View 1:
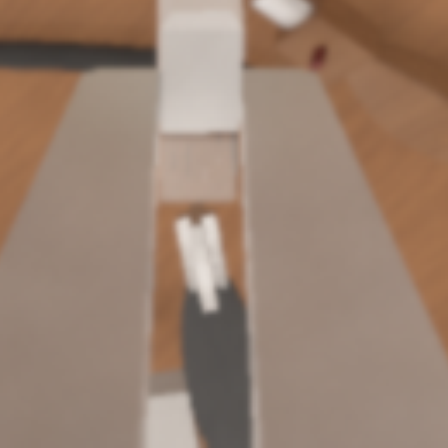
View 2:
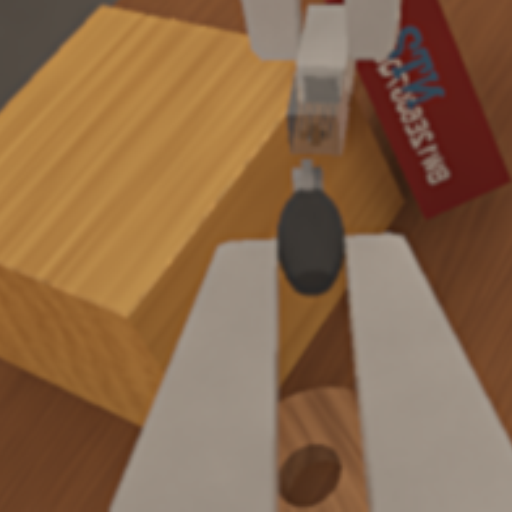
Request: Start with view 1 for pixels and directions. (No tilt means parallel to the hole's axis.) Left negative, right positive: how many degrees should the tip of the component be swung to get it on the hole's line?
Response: 10°
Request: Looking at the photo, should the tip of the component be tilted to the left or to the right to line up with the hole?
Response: To the right.
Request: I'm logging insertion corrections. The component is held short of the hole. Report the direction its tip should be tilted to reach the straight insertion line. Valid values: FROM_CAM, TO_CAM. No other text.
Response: TO_CAM
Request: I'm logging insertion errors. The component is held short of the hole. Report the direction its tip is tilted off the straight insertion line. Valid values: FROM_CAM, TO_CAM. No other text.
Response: FROM_CAM
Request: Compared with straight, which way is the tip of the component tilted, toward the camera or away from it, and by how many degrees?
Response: Away from the camera, 20°
